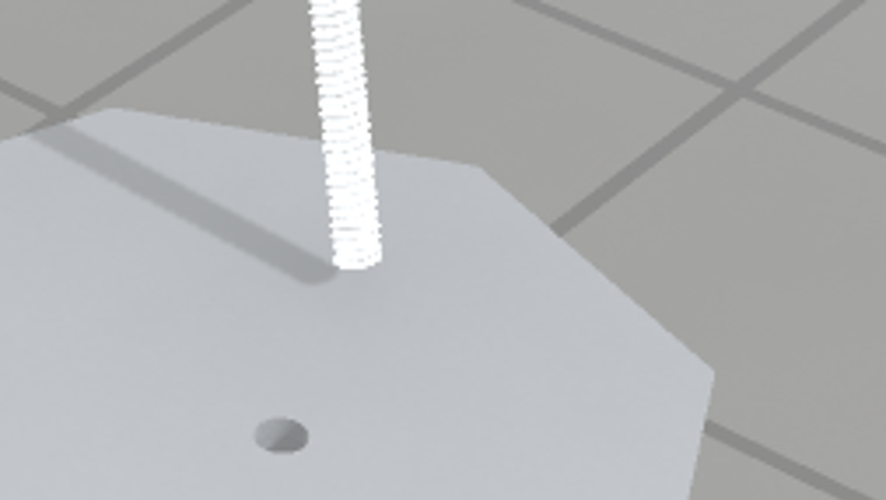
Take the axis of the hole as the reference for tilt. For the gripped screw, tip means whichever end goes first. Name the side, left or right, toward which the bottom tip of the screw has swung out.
right
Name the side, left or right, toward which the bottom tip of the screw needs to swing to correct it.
left
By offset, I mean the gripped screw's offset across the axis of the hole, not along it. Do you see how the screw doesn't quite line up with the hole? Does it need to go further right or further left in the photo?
It needs to go further left.
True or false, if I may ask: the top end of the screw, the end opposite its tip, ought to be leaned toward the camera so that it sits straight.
True
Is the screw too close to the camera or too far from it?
Too far
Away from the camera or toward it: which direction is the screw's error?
Away from the camera.
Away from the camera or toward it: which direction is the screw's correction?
Toward the camera.
